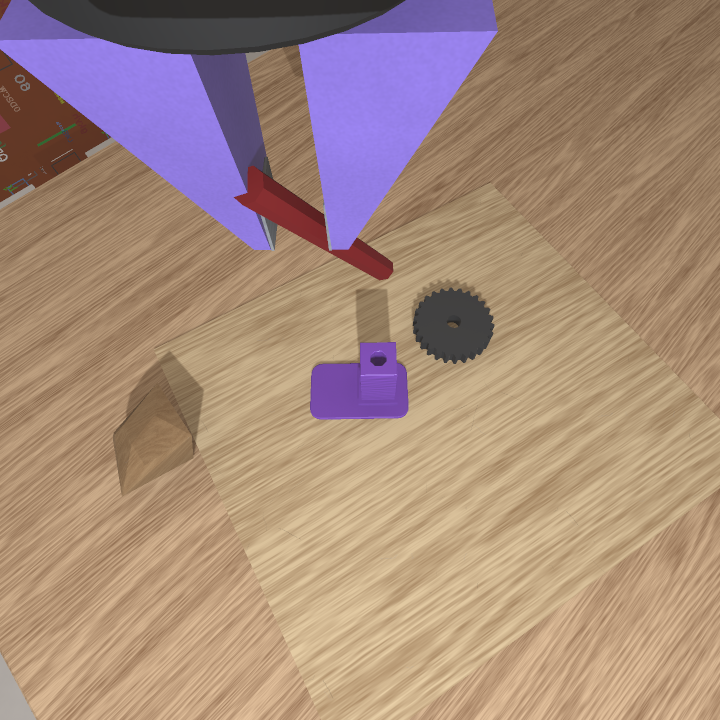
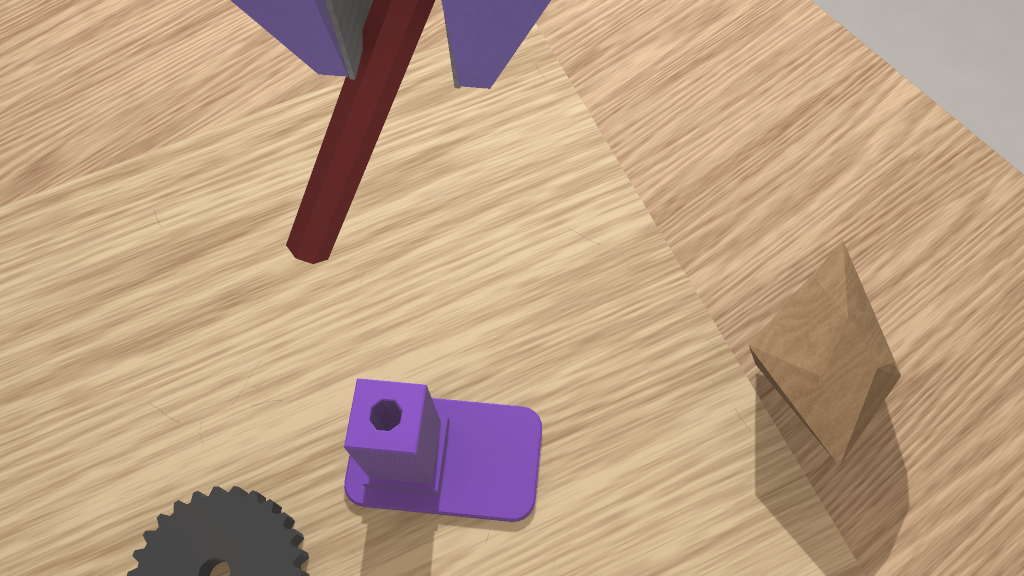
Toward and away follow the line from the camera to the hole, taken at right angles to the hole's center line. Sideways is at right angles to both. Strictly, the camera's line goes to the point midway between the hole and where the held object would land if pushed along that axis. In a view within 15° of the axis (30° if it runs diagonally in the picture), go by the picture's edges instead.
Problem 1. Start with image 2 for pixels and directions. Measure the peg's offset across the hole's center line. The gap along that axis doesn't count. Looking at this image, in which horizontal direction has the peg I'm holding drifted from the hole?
To the right.
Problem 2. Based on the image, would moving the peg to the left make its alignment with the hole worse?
No
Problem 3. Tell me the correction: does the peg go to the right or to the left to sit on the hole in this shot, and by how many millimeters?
To the left, 3.3 millimeters
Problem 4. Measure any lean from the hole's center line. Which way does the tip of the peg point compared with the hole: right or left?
Left
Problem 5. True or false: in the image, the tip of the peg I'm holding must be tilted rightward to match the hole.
True
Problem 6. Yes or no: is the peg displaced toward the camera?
No
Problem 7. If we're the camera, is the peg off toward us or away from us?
away from us
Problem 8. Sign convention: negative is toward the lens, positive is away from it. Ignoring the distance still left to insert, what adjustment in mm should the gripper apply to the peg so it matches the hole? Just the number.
-4.9
